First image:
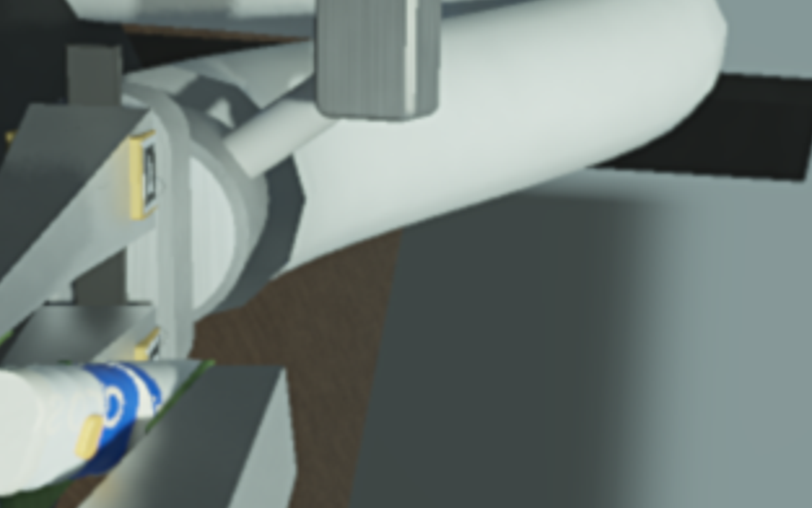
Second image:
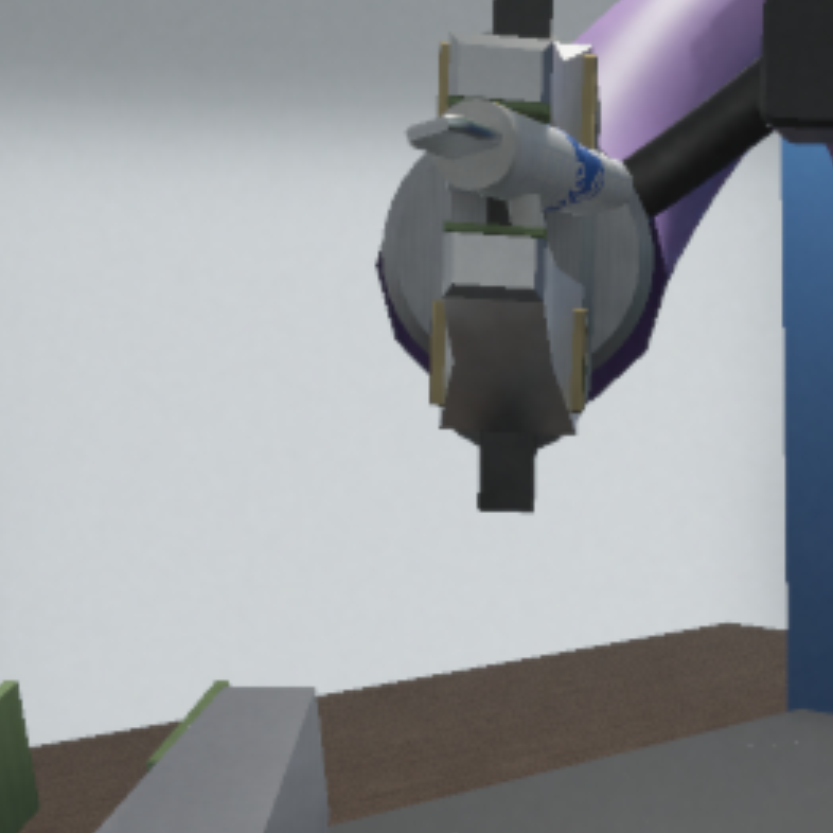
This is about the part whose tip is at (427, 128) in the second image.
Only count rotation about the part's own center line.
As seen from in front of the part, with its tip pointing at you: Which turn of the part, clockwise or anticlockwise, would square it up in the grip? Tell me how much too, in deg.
16° clockwise
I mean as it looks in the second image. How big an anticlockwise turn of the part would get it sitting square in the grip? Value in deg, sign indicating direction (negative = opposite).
-16
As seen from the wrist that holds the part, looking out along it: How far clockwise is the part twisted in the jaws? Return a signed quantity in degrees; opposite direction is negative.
16
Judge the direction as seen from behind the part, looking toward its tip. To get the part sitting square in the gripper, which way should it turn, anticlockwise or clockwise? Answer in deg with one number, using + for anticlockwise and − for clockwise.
16
